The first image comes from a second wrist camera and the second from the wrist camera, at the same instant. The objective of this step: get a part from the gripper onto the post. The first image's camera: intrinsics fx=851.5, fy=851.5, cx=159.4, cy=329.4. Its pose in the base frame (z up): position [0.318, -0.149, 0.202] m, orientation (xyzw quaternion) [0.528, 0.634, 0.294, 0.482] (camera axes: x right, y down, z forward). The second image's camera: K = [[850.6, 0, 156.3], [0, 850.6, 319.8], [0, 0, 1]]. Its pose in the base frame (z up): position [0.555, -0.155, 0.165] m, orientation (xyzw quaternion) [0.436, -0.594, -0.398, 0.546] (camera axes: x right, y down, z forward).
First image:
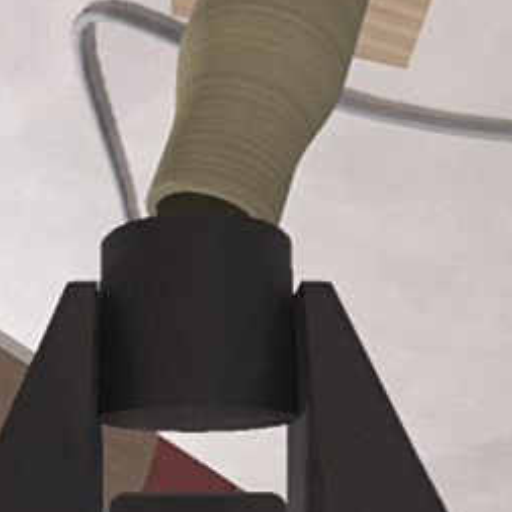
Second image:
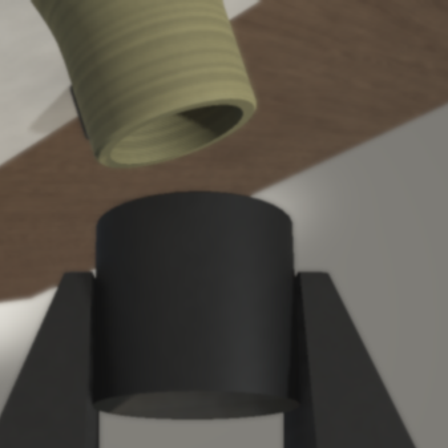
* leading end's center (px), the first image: (195,246)
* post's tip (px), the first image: (208,224)
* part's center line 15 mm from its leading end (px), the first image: (196,342)
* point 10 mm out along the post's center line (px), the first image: (191,275)
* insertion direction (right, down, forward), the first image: [0.30, -0.88, 0.36]
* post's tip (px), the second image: (176,135)
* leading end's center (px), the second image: (193,227)
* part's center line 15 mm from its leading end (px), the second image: (194,327)
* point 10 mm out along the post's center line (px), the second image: (199,205)
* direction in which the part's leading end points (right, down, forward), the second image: [0.00, -0.97, 0.24]
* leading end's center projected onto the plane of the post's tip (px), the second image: (172,160)
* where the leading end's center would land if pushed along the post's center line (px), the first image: (215,188)

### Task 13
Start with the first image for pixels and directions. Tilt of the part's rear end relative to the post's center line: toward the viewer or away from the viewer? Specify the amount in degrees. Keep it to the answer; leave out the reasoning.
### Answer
away, 7 deg

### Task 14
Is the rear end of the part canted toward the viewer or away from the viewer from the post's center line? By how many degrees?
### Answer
away, 7 deg

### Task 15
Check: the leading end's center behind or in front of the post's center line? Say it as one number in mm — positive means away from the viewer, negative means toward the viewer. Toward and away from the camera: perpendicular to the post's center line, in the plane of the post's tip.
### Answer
-11.5

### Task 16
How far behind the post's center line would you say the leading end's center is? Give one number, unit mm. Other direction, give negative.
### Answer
-11.5

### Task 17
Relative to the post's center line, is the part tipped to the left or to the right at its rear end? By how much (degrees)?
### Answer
right, 18 deg

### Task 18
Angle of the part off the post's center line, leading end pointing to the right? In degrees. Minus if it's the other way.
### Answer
-18
